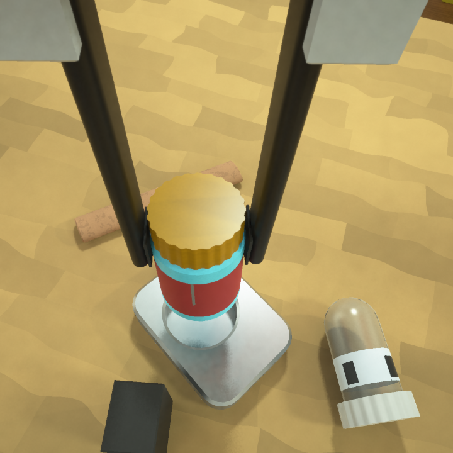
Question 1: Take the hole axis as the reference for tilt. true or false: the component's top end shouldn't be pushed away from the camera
true
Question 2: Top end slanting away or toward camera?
away
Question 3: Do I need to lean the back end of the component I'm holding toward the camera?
Yes.
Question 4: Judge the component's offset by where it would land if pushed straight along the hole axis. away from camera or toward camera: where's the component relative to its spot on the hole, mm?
away from camera, 1.8 mm
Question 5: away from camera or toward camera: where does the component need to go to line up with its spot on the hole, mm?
toward camera, 1.8 mm
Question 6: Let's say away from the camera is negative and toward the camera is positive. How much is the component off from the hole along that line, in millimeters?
-1.8 mm
